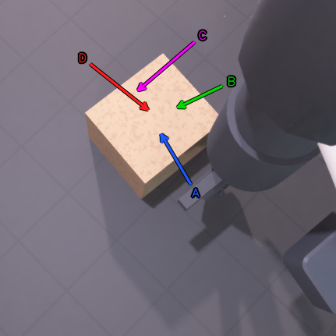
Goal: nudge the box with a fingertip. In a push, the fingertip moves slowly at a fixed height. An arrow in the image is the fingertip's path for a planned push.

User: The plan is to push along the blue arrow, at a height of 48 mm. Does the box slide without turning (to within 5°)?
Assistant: Yes.
